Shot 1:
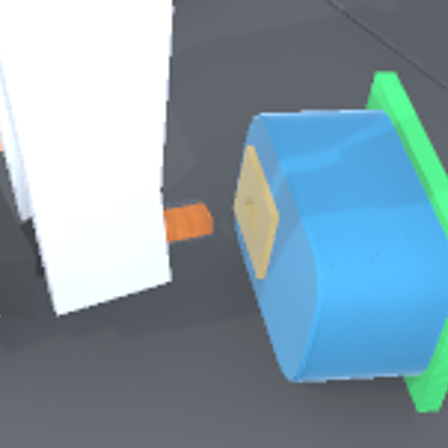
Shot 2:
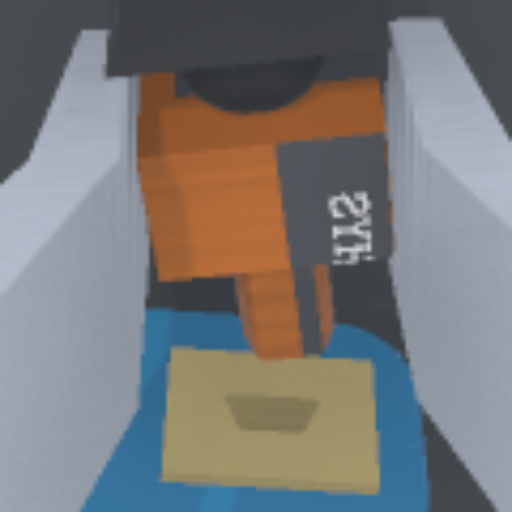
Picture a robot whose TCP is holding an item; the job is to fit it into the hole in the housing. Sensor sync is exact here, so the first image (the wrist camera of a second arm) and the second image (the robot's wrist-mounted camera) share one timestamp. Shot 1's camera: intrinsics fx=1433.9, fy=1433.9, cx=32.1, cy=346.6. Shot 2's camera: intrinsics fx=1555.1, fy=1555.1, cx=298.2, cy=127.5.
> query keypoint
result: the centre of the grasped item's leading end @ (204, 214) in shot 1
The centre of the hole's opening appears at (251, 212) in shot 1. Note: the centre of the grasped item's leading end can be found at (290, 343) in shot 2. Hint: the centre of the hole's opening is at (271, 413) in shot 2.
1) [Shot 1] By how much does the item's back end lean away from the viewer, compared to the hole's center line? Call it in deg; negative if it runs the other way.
-8

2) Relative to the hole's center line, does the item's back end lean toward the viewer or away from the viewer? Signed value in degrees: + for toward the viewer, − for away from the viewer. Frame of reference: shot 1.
8

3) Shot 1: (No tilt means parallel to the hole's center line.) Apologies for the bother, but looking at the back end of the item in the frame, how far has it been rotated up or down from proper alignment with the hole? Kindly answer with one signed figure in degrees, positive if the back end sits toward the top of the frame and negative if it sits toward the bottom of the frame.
-8°

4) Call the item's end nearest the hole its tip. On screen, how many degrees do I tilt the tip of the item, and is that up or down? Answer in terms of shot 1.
8°, down

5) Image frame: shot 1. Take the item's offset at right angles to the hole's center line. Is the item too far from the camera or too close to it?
Too far from the camera, by 1.3 mm.

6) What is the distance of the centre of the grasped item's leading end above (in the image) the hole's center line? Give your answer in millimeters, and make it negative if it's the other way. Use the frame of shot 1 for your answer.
-0.1
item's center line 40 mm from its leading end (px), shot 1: (15, 252)
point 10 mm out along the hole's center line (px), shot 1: (203, 214)
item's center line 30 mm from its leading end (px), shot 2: (258, 102)
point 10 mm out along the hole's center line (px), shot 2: (281, 345)
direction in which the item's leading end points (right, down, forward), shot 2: [0.09, 0.78, 0.61]
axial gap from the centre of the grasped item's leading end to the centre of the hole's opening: 9.4 mm
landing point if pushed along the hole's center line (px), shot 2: (280, 407)
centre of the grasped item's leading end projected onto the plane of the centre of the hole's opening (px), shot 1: (249, 212)
